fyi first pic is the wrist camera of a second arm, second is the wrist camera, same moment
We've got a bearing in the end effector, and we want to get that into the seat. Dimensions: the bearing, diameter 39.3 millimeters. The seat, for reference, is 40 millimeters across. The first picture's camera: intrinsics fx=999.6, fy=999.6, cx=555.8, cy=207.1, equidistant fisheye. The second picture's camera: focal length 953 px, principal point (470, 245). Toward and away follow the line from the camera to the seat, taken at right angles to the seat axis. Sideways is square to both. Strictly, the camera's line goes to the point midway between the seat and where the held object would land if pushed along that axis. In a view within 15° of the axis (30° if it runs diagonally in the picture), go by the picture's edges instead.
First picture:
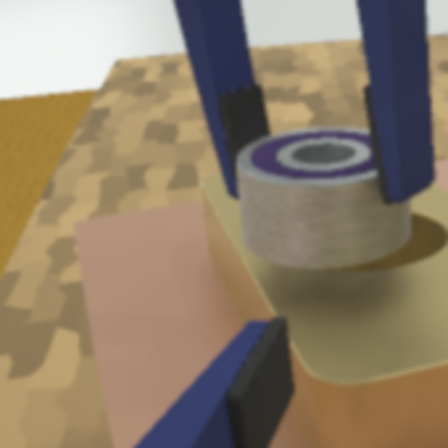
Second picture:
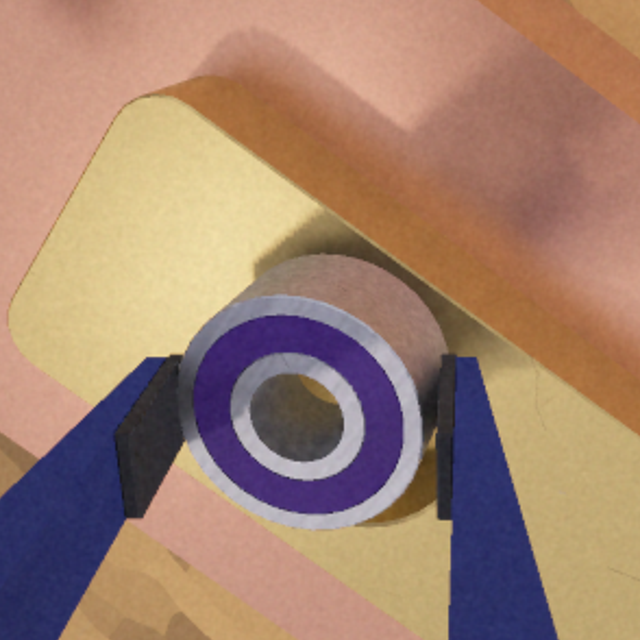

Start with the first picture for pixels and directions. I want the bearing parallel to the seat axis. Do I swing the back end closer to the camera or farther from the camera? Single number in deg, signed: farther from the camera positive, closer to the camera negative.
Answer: 1

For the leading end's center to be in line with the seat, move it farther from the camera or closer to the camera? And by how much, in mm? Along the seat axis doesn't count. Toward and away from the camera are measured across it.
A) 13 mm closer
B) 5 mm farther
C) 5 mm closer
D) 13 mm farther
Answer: D

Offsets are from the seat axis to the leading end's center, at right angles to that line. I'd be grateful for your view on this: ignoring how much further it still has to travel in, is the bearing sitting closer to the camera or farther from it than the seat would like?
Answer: closer

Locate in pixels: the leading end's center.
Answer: (327, 231)

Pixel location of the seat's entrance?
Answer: (367, 236)

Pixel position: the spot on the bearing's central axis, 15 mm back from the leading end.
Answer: (324, 170)

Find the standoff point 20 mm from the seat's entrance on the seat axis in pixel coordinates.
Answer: (363, 159)

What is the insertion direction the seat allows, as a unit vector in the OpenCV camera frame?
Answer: [-0.02, 0.93, 0.36]

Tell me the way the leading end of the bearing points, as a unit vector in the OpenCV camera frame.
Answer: [-0.04, 0.93, 0.38]

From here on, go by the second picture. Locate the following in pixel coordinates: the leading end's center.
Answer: (336, 364)

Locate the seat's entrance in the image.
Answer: (355, 429)

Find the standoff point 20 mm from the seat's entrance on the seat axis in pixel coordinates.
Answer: (321, 490)

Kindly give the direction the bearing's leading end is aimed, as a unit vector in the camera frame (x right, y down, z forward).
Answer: [0.19, -0.31, 0.93]

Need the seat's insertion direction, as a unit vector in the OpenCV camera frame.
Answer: [0.16, -0.31, 0.94]

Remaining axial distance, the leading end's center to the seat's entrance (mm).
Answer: 7 mm

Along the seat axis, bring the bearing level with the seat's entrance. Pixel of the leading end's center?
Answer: (348, 346)

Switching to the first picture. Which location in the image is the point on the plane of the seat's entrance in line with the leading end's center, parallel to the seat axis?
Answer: (329, 260)

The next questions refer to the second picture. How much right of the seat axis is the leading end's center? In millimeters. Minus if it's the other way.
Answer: -9
